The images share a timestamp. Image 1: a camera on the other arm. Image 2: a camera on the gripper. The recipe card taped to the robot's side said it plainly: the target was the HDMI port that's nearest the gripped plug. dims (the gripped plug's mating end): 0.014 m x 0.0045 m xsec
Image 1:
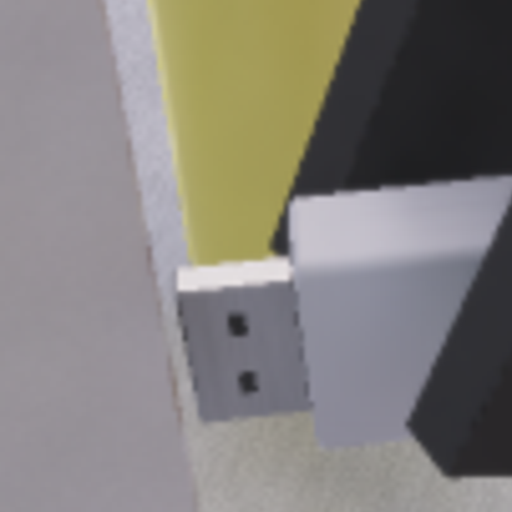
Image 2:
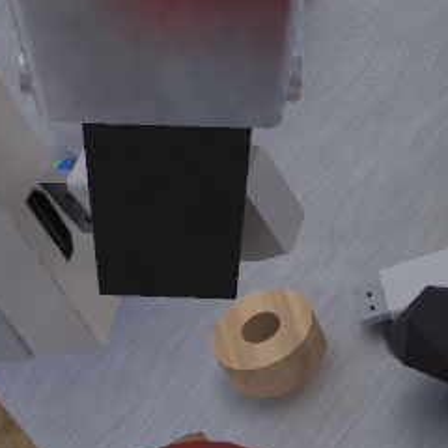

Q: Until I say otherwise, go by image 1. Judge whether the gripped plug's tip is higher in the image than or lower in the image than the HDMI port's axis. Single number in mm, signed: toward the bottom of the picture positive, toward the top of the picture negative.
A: -4
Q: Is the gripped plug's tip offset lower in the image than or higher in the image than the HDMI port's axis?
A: Higher
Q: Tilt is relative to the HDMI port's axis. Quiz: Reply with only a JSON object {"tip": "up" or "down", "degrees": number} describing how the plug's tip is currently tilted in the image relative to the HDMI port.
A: {"tip": "up", "degrees": 7}
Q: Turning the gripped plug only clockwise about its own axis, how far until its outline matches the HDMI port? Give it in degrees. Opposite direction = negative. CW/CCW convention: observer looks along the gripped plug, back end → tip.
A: 9
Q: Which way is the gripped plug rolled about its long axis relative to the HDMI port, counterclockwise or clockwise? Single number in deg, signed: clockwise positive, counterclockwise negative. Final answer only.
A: -9
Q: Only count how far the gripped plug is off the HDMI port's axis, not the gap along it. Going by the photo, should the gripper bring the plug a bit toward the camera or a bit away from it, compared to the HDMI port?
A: A bit toward the camera, 2 mm.
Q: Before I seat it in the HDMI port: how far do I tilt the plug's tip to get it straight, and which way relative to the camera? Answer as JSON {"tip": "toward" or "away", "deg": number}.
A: {"tip": "toward", "deg": 11}
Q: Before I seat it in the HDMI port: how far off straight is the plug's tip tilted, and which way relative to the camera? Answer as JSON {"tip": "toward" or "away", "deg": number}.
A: {"tip": "away", "deg": 11}
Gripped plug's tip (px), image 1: [187, 341]
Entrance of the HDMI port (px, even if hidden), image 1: [169, 393]
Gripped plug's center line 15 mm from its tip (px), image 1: [378, 319]
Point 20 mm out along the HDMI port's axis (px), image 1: [416, 332]
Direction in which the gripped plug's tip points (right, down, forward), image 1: [-0.99, 0.11, -0.10]
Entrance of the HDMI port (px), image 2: [52, 223]
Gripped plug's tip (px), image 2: [65, 198]
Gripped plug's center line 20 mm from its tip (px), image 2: [159, 199]
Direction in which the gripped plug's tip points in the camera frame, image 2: [-0.80, -0.08, 0.59]
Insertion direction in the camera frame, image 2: [-0.88, 0.09, 0.47]
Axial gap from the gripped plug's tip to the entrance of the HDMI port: 2 mm
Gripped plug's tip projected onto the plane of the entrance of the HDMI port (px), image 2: [54, 200]
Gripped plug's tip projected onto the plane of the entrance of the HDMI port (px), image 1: [156, 348]
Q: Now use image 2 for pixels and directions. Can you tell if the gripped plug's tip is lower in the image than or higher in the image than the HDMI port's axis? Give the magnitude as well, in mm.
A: Higher, 4 mm
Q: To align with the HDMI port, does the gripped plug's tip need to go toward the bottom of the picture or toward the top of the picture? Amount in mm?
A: Down, 4 mm
